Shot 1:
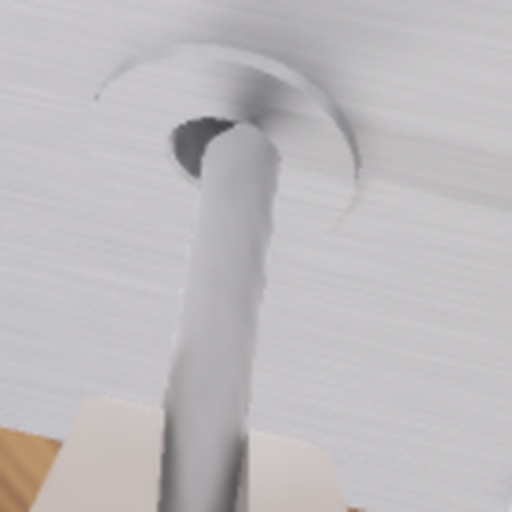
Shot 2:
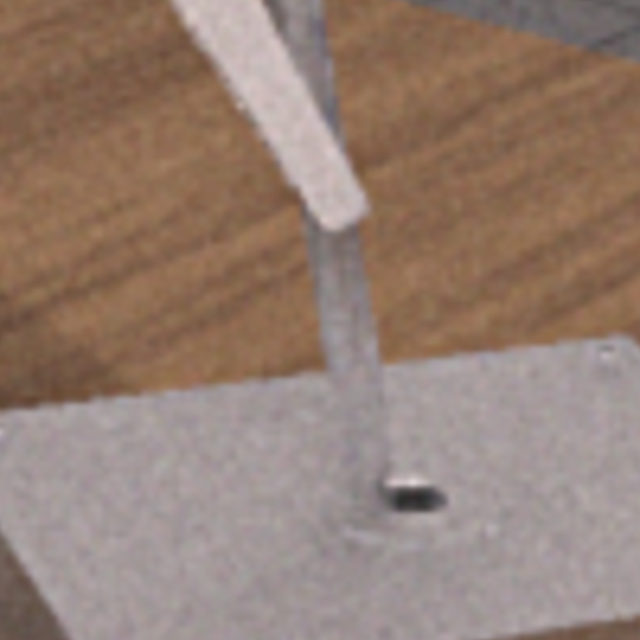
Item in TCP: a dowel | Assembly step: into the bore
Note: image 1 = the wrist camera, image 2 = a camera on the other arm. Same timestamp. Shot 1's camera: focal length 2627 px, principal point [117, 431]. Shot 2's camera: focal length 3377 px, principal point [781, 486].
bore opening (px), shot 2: [413, 495]
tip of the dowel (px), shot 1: [246, 131]
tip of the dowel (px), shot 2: [374, 490]
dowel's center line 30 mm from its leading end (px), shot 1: [202, 429]
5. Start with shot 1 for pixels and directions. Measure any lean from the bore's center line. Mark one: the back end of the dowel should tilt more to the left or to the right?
left
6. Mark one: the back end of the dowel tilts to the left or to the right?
right
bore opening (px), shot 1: [220, 157]
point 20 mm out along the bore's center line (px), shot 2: [421, 315]
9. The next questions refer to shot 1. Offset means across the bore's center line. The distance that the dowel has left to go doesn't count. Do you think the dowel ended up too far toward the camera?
Yes
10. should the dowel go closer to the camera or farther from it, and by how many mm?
farther from the camera, 3.8 mm
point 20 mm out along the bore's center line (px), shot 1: [153, 371]
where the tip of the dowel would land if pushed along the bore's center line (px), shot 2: [374, 493]
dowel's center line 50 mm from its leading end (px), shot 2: [296, 17]
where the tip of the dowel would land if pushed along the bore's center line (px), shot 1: [247, 128]
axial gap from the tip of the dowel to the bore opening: 0.3 mm
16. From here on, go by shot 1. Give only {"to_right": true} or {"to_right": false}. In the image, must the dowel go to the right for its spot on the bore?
{"to_right": false}
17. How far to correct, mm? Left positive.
1.2 mm
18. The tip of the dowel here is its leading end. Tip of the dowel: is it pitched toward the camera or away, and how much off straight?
Away, 9.6°
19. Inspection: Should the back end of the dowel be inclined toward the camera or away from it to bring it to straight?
The back end should be inclined 9.6° away from the camera.
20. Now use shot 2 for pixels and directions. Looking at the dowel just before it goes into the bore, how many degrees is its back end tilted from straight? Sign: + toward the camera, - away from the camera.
-2.7°
